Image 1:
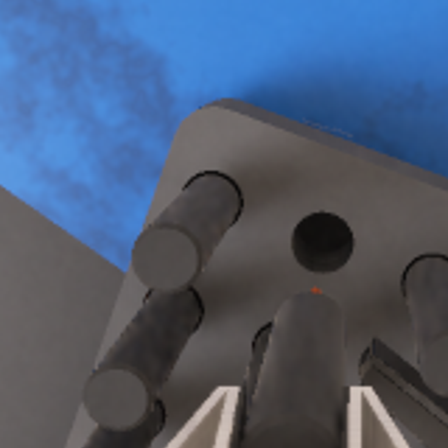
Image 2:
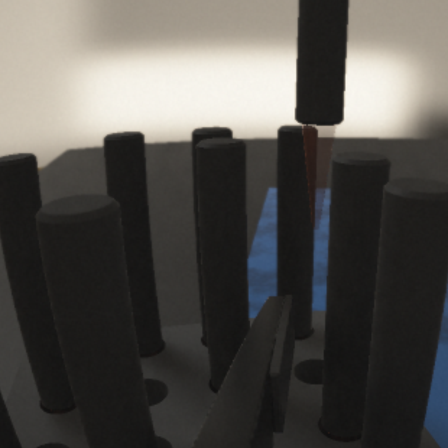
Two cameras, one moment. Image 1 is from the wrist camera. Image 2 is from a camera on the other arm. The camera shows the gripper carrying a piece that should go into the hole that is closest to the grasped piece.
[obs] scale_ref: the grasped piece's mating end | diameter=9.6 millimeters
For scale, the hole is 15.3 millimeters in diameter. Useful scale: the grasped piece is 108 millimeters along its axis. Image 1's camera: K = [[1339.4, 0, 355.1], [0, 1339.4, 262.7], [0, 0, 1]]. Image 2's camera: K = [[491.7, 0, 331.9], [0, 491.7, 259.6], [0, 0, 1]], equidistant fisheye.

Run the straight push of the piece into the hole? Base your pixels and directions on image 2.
Yes. It's lined up and straight, so push it straight in.
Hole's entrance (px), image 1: (322, 242)
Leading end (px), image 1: (315, 292)
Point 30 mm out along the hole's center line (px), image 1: (318, 265)
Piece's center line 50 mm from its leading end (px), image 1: (306, 352)
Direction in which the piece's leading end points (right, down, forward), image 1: [0.00, -0.18, 0.98]
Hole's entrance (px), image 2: (315, 371)
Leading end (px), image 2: (315, 228)
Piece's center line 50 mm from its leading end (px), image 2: (321, 54)
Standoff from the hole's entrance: 51 mm
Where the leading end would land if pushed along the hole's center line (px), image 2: (311, 372)
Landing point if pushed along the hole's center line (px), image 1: (322, 249)
